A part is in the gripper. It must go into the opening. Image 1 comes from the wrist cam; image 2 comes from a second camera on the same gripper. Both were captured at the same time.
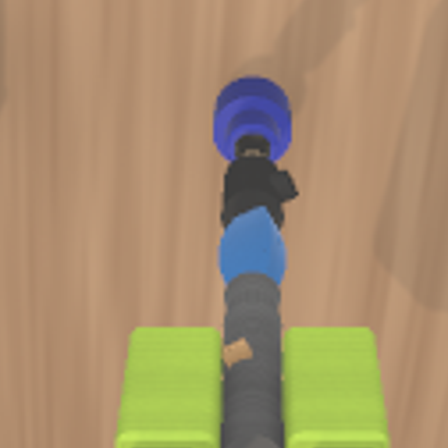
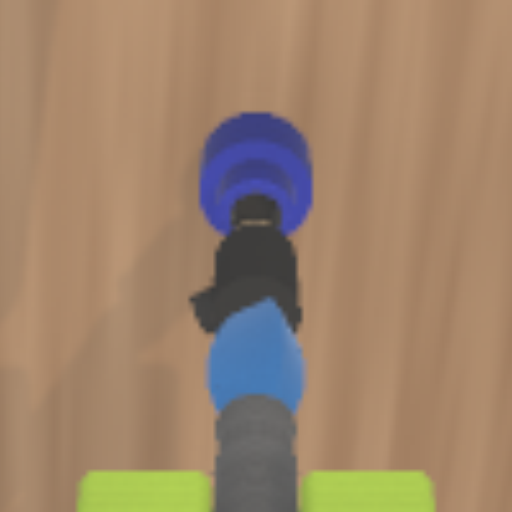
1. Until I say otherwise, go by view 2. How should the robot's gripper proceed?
It's lined up and straight, so push it straight in.
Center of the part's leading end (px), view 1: (252, 163)
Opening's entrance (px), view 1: (252, 149)
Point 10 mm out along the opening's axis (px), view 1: (252, 179)
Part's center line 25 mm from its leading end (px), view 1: (252, 249)
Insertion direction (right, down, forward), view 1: [0.00, -0.58, 0.81]
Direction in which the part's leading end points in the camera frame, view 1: [0.00, -0.58, 0.81]
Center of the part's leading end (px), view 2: (255, 237)
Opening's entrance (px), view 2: (255, 217)
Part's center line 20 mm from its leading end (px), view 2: (255, 333)
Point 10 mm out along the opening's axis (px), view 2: (255, 260)
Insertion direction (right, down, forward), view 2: [0.00, -0.58, 0.81]
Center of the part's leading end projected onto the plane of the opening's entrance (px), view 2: (255, 217)
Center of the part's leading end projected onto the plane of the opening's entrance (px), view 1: (252, 149)
